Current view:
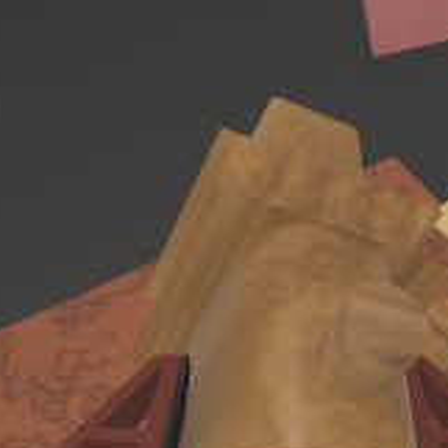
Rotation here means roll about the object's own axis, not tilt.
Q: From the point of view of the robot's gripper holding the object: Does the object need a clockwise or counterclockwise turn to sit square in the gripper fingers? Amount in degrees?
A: 25 deg counterclockwise

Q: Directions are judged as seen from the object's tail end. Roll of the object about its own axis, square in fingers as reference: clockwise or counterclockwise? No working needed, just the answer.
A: clockwise

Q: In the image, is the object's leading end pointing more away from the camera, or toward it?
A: away

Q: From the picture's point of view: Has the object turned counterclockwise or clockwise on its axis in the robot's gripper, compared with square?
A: clockwise
